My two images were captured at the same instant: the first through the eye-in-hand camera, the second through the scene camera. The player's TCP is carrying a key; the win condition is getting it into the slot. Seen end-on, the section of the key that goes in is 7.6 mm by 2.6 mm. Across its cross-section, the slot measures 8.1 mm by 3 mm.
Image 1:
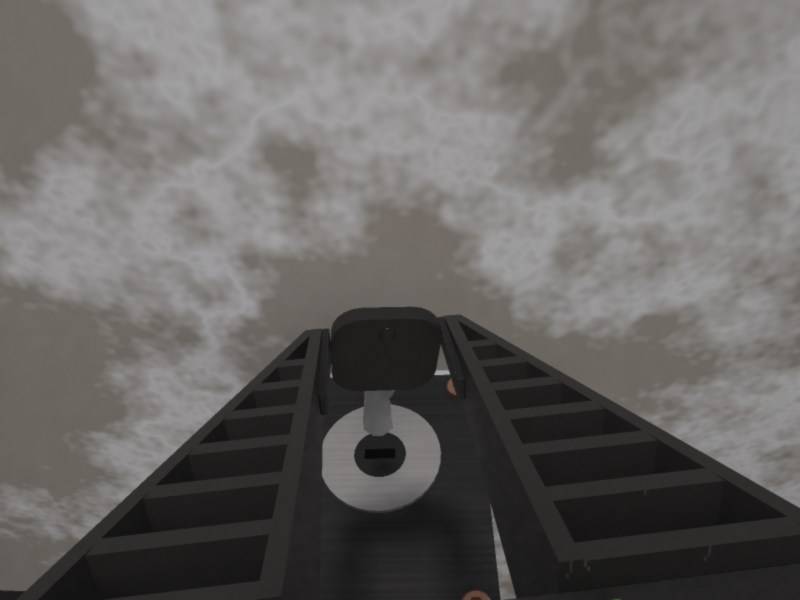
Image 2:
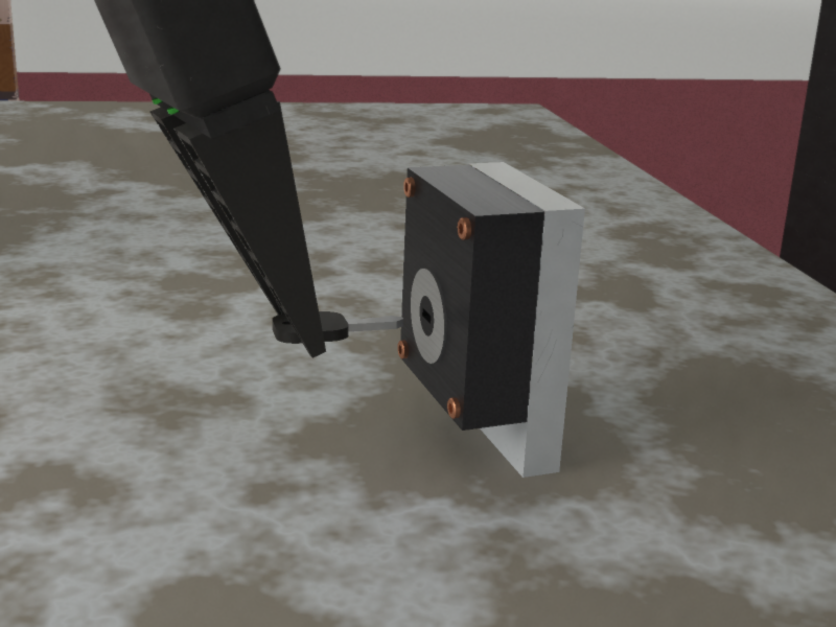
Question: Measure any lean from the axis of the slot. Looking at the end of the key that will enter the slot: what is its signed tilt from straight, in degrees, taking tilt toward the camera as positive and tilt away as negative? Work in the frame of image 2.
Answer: 6°

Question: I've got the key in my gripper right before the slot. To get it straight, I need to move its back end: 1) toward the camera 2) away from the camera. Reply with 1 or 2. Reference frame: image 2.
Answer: 1

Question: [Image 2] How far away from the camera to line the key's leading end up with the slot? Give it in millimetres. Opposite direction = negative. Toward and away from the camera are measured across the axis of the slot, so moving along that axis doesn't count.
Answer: 0

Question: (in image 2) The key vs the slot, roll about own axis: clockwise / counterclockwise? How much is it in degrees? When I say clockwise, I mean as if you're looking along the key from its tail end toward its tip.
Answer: 6° counterclockwise

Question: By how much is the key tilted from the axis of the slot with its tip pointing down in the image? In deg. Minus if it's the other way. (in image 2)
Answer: 2

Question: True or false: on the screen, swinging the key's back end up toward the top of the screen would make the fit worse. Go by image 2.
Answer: True

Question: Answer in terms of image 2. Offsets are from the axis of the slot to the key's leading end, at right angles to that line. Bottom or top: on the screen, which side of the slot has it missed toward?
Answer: bottom

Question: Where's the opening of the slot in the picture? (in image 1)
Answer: [380, 453]

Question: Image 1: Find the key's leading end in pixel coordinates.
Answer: [377, 431]

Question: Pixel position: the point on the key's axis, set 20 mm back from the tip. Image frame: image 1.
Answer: [382, 381]

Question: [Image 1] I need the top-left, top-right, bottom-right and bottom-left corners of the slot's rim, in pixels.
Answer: [364, 449], [395, 448], [395, 458], [364, 459]

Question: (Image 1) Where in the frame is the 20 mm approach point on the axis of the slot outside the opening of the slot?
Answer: [374, 408]

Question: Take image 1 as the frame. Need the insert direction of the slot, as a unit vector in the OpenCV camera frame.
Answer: [0.04, 0.72, 0.70]

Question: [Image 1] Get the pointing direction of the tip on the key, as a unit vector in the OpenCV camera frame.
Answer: [-0.08, 0.72, 0.69]

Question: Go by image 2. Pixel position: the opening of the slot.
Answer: [426, 316]

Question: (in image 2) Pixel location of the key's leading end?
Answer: [402, 321]

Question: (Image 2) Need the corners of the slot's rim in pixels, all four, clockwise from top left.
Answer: [422, 307], [431, 316], [430, 324], [422, 315]

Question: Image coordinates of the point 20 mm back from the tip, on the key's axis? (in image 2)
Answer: [343, 325]

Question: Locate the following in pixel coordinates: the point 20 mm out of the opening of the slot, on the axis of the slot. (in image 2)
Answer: [369, 321]

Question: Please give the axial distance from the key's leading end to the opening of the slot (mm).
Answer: 8

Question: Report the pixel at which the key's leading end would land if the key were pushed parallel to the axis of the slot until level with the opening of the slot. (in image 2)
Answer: [426, 319]

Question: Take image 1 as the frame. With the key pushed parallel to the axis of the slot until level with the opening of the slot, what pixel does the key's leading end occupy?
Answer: [380, 449]

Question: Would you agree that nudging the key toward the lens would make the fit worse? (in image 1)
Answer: No
